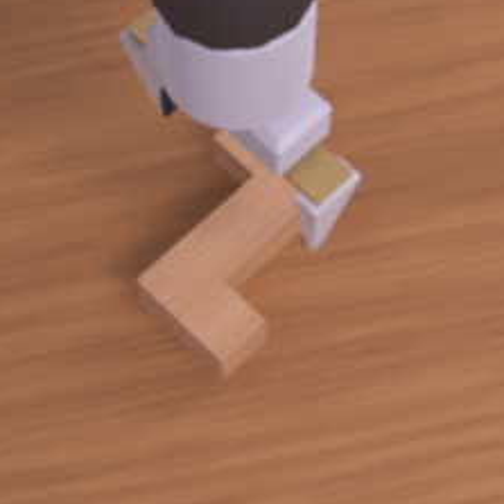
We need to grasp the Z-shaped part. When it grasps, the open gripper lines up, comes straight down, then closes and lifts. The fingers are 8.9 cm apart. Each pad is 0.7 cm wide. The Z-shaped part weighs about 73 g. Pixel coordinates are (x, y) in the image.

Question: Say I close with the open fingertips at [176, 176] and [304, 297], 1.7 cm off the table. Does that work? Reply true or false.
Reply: true
